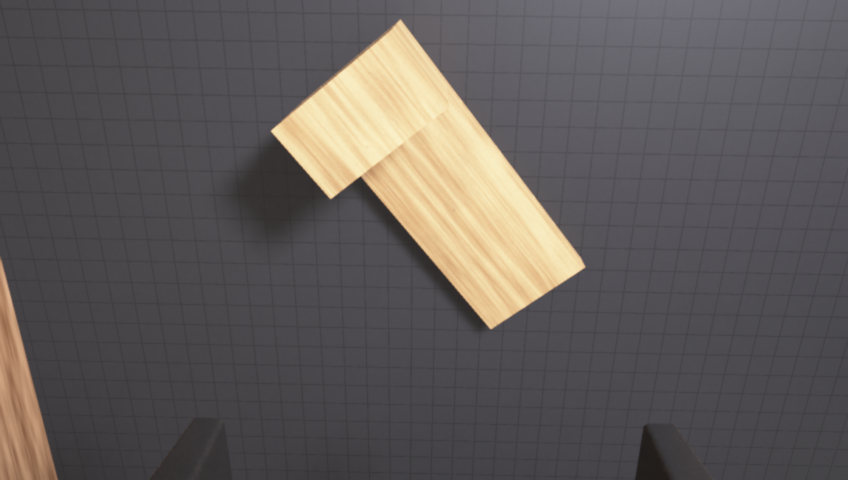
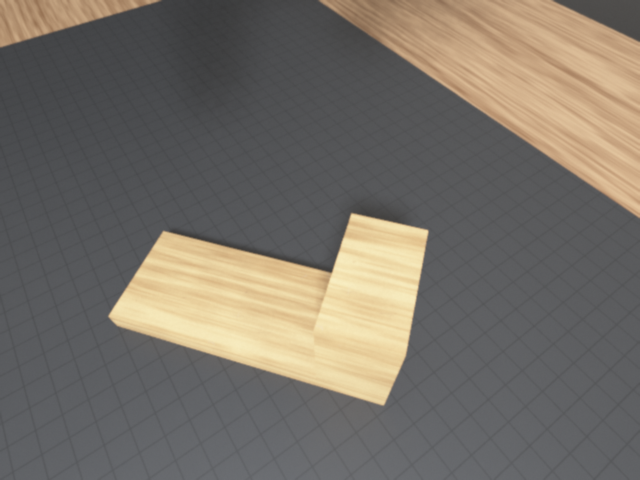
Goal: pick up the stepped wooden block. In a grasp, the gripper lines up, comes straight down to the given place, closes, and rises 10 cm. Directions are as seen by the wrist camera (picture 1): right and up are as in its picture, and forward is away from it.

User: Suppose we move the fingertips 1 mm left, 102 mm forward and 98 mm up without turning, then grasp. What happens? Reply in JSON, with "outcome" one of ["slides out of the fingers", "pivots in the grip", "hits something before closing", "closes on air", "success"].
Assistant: {"outcome": "hits something before closing"}

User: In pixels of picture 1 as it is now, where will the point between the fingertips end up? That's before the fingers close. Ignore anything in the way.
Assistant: (424, 98)

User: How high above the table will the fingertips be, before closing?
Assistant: 18 mm
